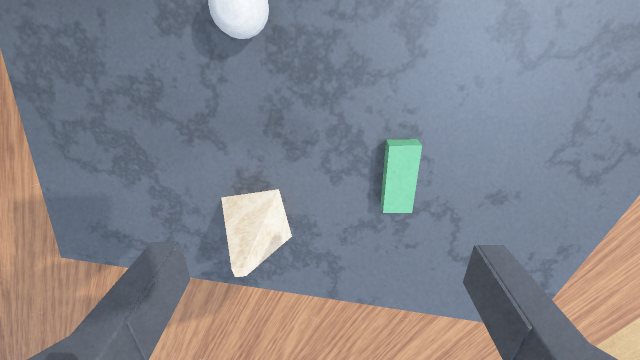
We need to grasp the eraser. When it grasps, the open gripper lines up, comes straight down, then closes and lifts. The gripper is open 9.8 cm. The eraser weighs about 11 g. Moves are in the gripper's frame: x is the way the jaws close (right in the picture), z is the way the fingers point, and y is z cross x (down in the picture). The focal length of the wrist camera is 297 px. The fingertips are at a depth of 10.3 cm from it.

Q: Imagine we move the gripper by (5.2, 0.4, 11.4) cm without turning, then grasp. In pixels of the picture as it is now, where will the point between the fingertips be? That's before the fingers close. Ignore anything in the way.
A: (402, 147)

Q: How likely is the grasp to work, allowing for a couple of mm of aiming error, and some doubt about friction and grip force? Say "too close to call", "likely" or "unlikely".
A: likely

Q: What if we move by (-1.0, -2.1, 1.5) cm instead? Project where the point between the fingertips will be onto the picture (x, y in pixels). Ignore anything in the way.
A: (298, 188)

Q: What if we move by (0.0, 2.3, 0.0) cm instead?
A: (324, 307)

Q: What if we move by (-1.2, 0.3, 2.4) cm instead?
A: (297, 227)

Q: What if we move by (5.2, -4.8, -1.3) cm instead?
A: (553, 150)

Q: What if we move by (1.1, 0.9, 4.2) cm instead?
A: (347, 215)

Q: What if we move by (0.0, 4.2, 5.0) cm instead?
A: (325, 254)

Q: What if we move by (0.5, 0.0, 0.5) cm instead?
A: (339, 252)

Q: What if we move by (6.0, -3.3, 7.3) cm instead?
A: (444, 111)
